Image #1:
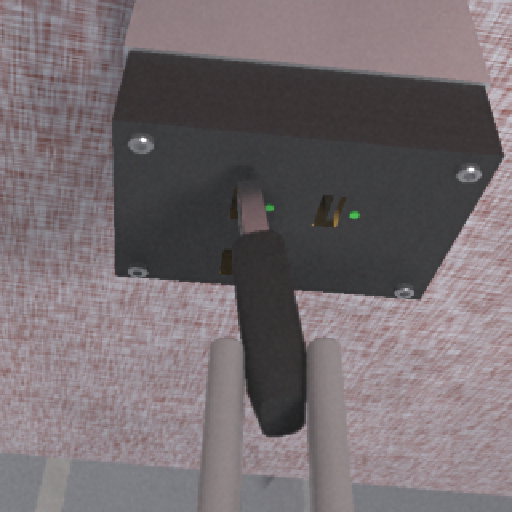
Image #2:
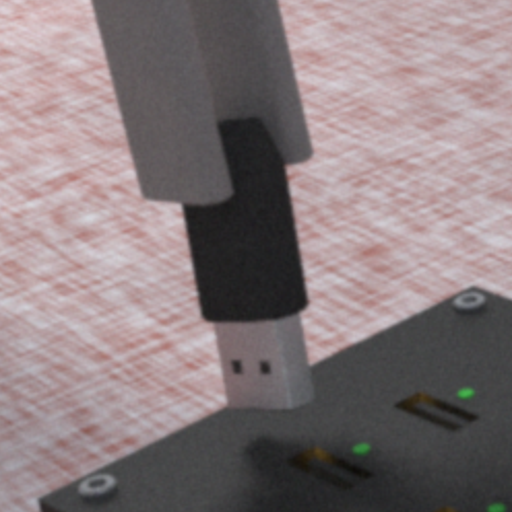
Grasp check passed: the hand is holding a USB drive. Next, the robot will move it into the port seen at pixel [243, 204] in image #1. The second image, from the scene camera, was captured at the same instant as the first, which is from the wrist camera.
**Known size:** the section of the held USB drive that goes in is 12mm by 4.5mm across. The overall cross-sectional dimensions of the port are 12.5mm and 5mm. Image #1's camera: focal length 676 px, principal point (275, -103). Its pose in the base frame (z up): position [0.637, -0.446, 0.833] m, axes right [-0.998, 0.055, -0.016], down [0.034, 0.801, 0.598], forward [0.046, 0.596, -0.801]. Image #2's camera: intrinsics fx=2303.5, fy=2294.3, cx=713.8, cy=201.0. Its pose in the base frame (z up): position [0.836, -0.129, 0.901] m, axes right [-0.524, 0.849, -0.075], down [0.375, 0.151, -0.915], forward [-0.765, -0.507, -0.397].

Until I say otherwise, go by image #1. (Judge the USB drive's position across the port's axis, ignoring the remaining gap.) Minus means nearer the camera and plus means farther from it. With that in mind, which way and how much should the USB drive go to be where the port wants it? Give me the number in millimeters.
+11 mm

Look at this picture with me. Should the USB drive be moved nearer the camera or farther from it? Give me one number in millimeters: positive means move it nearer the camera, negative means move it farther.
-11 mm

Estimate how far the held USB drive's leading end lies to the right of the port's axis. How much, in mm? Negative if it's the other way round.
+1

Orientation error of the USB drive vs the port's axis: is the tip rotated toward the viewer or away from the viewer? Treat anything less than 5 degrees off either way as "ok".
away

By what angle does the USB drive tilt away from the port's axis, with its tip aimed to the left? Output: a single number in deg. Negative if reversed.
+10

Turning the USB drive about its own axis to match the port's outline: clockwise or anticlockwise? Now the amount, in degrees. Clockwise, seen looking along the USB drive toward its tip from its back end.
clockwise, 8 degrees

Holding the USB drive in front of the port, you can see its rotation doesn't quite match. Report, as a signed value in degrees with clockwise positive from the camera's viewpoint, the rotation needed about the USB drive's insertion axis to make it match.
+8 degrees

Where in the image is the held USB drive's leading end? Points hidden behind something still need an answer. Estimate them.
(249, 202)

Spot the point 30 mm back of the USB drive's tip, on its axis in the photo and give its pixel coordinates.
(275, 364)

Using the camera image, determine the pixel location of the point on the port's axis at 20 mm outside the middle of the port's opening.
(237, 309)

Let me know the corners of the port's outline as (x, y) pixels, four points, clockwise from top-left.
(234, 187), (259, 189), (252, 220), (228, 218)

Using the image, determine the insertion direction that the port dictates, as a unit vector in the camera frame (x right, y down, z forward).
[0.02, -0.60, 0.80]

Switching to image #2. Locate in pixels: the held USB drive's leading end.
(271, 405)

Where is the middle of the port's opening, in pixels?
(329, 468)

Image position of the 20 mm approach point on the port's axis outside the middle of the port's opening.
(306, 326)

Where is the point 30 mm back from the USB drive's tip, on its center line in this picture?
(232, 176)

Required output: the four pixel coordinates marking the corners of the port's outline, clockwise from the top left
(283, 462), (313, 446), (376, 474), (345, 491)

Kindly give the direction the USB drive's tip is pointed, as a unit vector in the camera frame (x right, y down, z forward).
[0.14, 0.98, 0.13]

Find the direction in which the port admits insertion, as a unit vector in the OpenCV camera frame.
[0.07, 0.91, 0.40]

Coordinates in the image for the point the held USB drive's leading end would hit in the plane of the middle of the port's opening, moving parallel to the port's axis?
(278, 443)

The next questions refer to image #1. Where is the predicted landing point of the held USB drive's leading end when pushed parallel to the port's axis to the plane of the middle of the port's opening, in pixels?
(250, 175)
